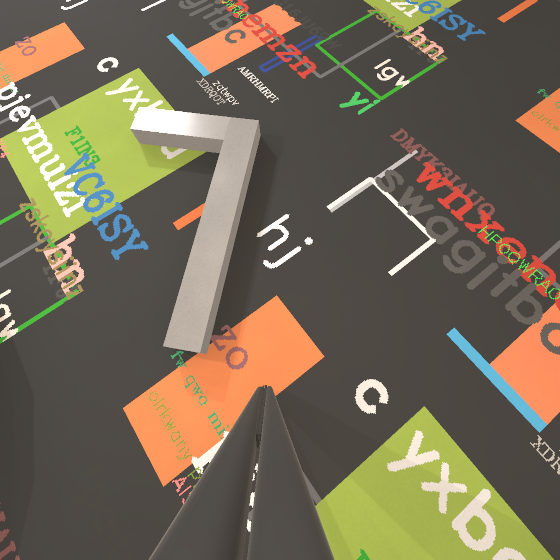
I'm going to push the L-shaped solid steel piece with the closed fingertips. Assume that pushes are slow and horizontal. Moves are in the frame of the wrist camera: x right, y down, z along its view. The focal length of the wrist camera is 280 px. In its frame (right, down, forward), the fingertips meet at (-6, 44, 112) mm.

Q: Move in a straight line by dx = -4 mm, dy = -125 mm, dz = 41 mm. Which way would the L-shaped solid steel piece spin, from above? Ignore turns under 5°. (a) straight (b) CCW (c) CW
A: a
